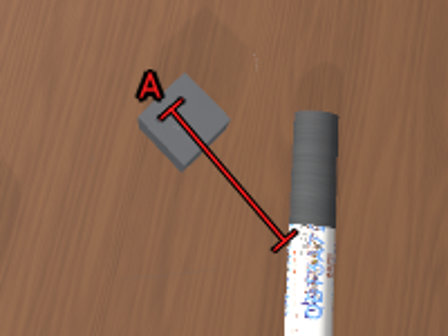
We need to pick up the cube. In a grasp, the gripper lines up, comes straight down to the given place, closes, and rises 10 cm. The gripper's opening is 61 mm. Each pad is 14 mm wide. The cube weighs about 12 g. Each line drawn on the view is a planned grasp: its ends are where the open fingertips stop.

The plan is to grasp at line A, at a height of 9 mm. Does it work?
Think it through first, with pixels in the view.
Open fingertips: (171, 109) and (284, 241)
Way in: a finger hits the cube at (179, 77).
Answer: No
